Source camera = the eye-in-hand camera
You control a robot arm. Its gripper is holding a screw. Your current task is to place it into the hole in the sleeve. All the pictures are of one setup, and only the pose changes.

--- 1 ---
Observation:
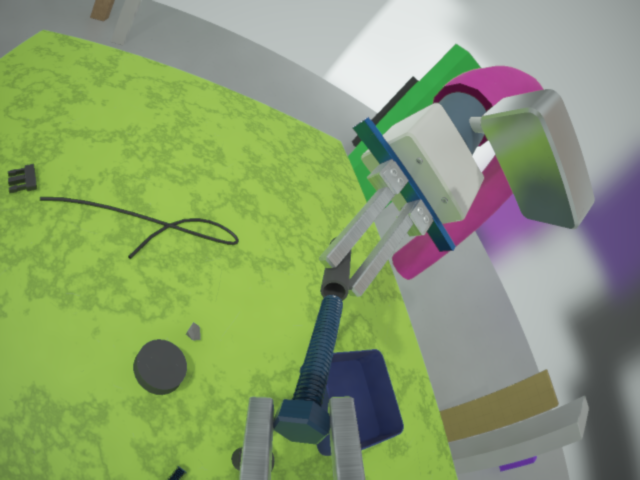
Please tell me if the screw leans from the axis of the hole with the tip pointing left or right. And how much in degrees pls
4° right
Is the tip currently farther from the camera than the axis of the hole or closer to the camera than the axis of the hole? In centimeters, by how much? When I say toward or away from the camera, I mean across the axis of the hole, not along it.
0.00 cm
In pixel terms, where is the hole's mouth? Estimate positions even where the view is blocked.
(334, 291)
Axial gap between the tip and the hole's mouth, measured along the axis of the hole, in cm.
1.04 cm

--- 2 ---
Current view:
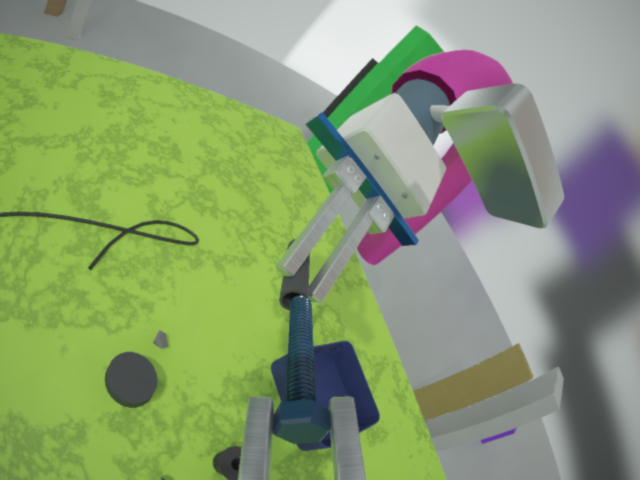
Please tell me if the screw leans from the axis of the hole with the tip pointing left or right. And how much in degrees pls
2° left
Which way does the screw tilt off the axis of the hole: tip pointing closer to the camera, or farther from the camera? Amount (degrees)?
5° farther
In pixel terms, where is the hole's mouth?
(293, 300)
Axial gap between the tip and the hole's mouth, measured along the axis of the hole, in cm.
0.20 cm

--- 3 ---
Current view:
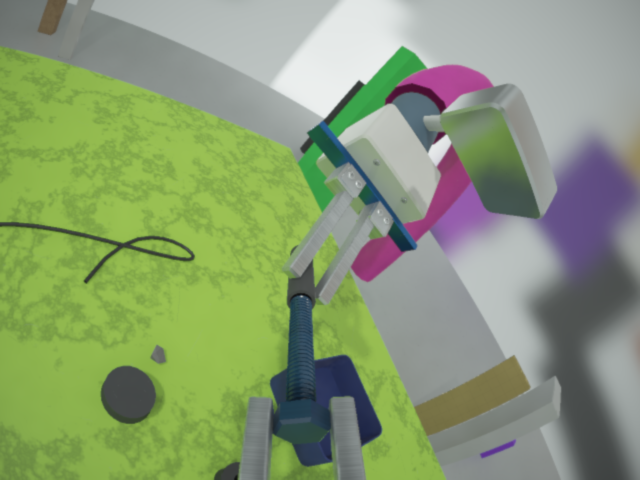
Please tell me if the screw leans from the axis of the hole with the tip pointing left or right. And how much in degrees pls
0°
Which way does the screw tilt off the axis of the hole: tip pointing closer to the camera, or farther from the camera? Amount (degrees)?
0°
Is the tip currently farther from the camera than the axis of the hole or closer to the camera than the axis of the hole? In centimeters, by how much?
0.00 cm
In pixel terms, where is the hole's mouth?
(301, 302)
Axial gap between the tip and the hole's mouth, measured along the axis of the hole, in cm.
0.15 cm

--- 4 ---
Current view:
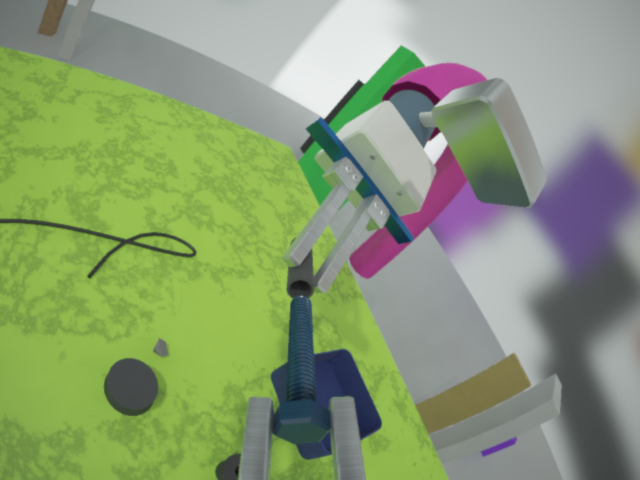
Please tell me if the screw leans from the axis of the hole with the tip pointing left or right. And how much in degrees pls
0°
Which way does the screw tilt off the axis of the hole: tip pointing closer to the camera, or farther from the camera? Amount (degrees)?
0°
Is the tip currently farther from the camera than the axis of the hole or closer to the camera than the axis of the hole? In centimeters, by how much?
0.22 cm farther
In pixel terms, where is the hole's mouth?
(300, 289)
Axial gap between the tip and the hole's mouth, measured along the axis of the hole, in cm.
1.04 cm

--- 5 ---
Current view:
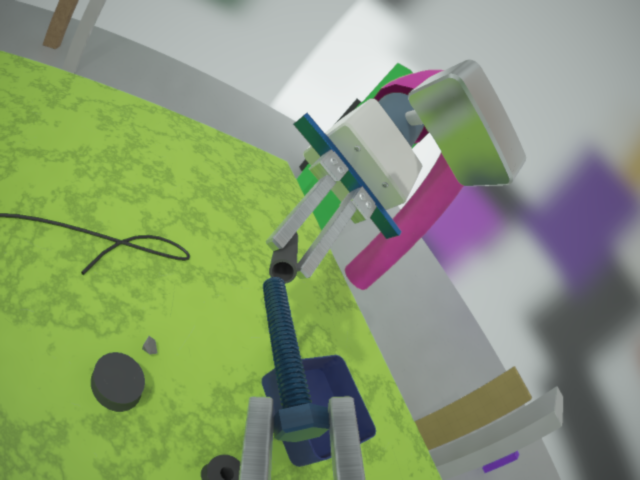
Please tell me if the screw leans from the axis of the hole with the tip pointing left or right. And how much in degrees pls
14° left
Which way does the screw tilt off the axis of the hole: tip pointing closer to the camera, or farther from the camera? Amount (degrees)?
15° closer
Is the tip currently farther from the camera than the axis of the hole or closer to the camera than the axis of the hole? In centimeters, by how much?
0.17 cm closer
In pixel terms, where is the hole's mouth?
(282, 271)
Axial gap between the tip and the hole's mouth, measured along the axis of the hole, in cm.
1.85 cm

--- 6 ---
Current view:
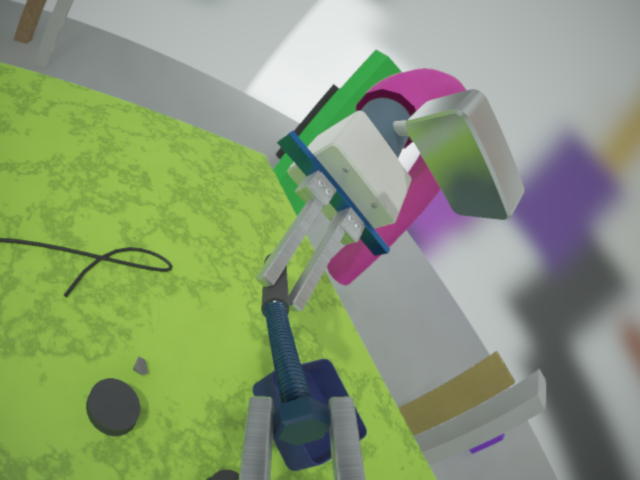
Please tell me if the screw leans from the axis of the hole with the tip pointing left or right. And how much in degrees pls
7° left
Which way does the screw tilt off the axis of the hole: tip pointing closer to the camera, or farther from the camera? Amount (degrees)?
2° farther
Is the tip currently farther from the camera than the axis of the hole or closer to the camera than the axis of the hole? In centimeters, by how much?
0.30 cm closer
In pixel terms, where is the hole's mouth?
(275, 309)
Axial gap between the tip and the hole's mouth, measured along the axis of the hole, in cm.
0.34 cm
